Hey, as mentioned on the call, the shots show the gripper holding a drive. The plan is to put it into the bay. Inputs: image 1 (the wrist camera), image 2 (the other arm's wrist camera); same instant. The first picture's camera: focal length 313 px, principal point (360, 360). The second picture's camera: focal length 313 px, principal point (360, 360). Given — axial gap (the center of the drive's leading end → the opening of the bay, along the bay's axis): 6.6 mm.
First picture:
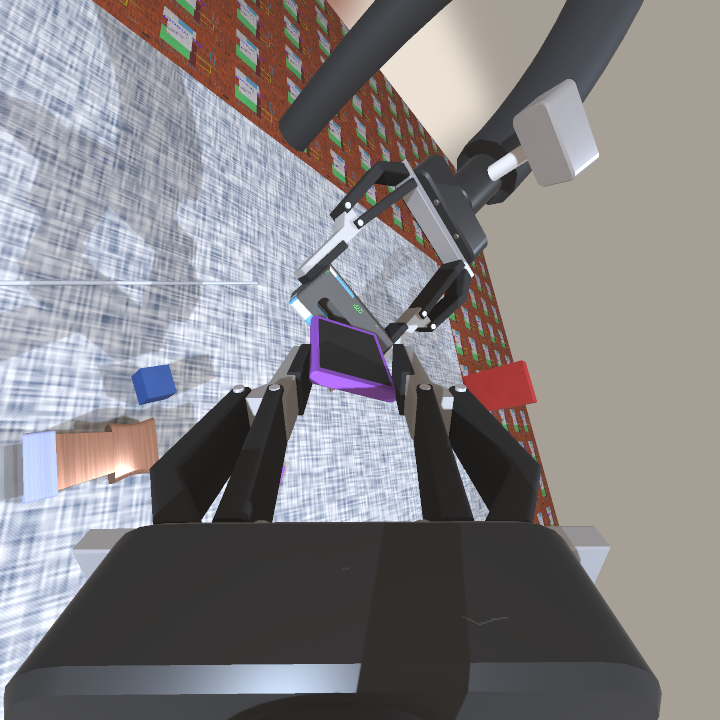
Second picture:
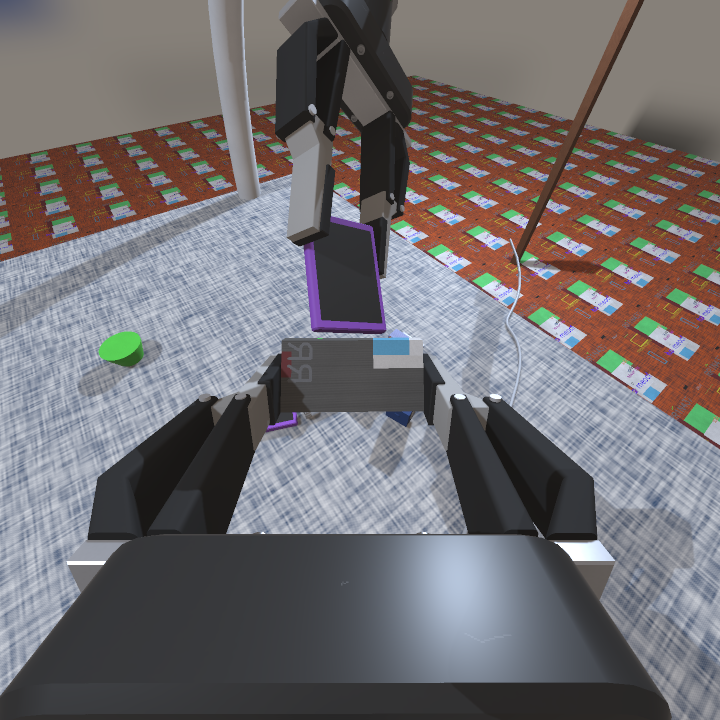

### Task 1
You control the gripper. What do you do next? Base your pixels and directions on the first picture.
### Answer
Tilt the drive's back end 7.6° to the near side, pivoting on its leading end. Turn it 30.1° clockwise, as seen from its back end. Then push it straight in.

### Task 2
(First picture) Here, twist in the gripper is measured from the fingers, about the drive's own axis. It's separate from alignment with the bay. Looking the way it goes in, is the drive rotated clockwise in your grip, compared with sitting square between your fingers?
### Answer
Yes

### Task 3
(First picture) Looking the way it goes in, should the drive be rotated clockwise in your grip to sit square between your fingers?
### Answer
No
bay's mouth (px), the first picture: (343, 326)
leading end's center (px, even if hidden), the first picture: (344, 329)
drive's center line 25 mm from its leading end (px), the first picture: (347, 345)
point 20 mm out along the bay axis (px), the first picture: (345, 334)
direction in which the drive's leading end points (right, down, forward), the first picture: [-0.12, -0.52, 0.85]
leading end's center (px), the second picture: (351, 331)
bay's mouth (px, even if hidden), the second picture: (351, 342)
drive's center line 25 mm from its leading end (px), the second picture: (346, 293)
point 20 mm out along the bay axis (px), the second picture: (351, 310)
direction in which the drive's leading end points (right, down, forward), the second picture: [0.12, 0.98, -0.16]
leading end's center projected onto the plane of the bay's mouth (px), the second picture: (351, 342)
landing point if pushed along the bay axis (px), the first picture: (343, 326)
